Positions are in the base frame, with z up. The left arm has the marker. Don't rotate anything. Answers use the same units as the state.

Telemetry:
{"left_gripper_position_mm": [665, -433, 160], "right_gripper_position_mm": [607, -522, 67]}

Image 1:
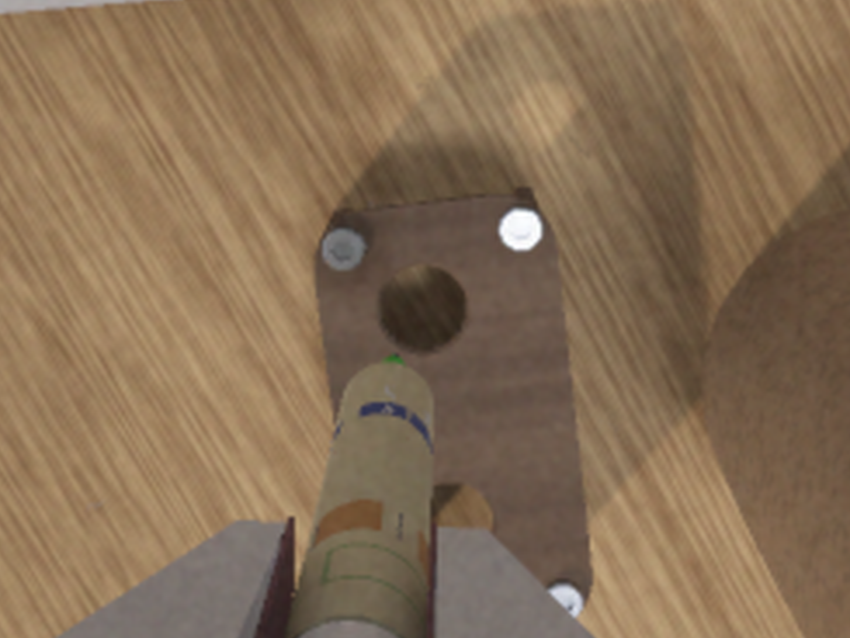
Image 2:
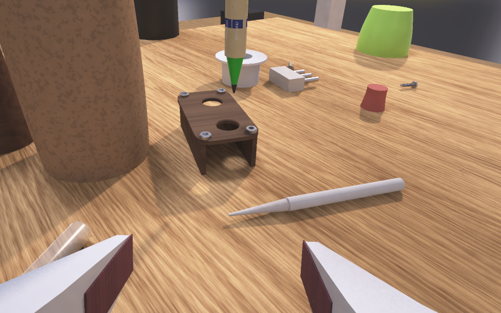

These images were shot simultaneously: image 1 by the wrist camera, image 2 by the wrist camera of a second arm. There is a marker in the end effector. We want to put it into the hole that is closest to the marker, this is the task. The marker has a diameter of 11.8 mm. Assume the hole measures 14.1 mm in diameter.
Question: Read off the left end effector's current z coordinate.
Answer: 160
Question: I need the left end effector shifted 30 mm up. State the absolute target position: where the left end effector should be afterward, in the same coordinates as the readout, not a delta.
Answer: [665, -433, 190]
